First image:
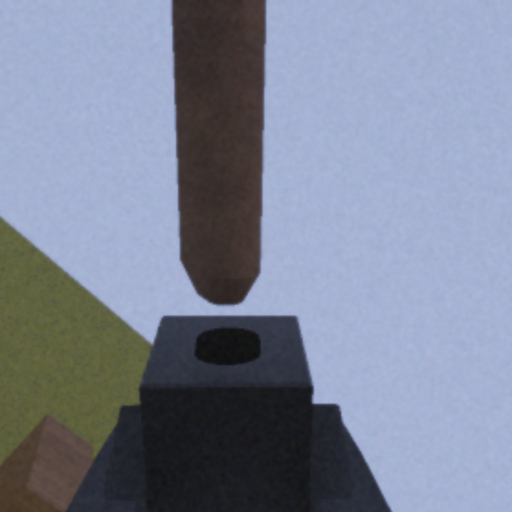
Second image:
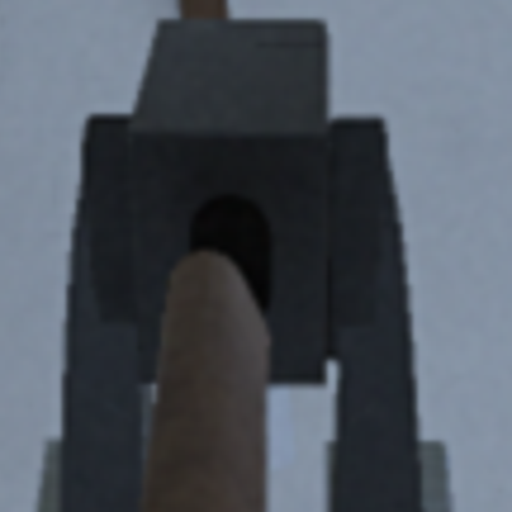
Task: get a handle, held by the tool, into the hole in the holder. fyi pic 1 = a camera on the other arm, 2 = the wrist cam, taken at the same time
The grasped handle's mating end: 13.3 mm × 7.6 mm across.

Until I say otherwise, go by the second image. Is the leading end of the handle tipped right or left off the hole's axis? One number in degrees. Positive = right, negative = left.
-1
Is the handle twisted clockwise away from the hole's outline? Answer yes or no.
No
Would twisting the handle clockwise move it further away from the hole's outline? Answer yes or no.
No
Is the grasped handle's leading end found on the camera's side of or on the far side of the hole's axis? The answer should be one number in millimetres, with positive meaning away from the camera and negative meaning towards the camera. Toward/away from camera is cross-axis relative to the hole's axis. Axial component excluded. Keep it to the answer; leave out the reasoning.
1.4
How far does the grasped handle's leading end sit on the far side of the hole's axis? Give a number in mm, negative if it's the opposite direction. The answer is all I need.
1.4
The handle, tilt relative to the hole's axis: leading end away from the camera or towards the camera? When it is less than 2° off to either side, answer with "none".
none
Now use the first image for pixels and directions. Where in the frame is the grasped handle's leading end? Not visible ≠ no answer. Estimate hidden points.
(219, 296)
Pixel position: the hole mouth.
(228, 345)
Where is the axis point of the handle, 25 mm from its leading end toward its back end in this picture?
(218, 74)
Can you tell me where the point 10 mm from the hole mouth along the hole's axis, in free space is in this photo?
(226, 270)
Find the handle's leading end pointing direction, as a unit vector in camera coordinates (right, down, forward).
[-0.02, 0.88, 0.48]
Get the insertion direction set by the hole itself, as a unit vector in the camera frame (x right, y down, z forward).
[0.00, 0.88, 0.47]
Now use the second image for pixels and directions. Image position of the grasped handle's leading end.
(220, 301)
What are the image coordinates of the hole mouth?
(231, 265)
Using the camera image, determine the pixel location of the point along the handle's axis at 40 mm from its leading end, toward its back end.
(208, 473)
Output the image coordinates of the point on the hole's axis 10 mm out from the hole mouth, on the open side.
(227, 299)
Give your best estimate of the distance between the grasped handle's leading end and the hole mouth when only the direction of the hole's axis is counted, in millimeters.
7.0 mm
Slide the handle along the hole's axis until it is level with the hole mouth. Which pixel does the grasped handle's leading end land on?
(222, 278)
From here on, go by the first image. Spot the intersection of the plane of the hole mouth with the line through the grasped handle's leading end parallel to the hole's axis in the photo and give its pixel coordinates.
(221, 348)
